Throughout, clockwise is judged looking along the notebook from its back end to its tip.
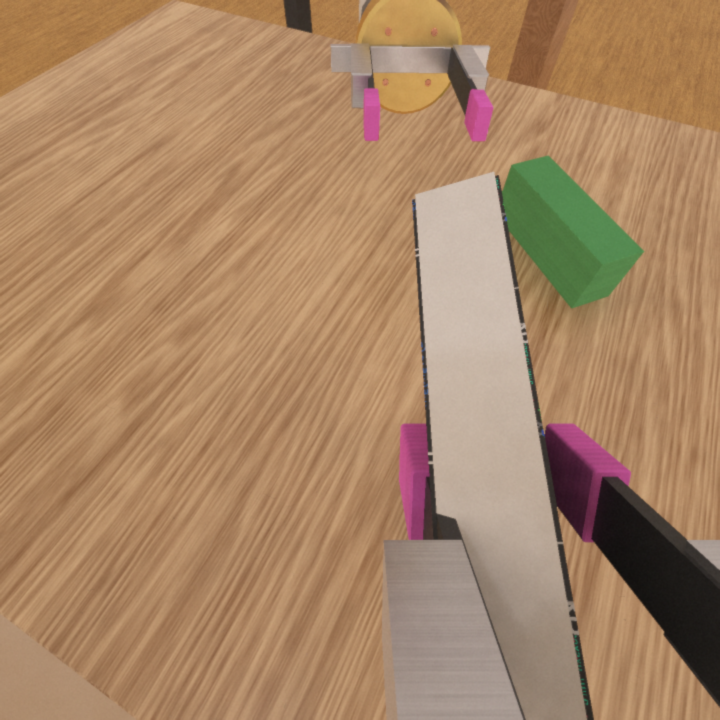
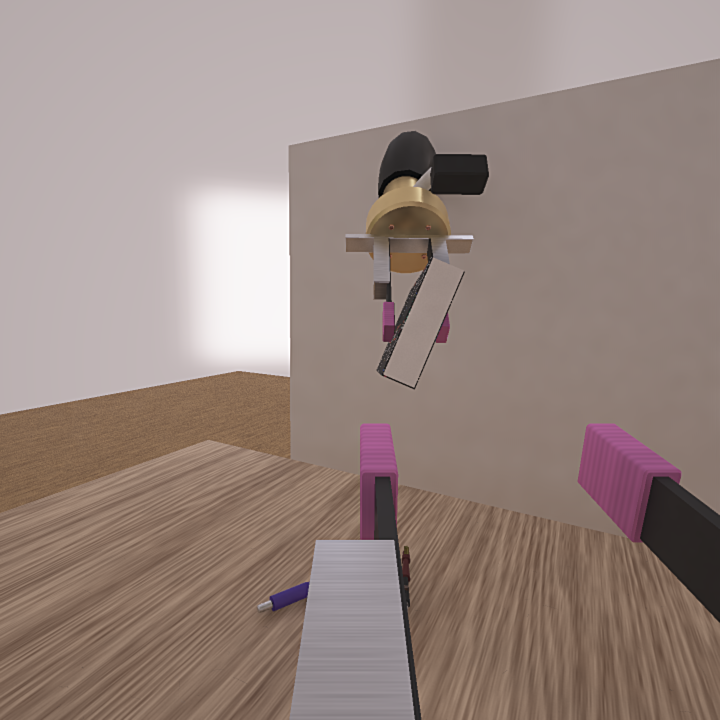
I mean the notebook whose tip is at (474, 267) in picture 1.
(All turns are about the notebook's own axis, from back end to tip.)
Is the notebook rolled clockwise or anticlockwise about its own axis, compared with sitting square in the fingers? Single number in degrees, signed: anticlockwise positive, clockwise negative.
22

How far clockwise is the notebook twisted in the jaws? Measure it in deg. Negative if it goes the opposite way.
-22
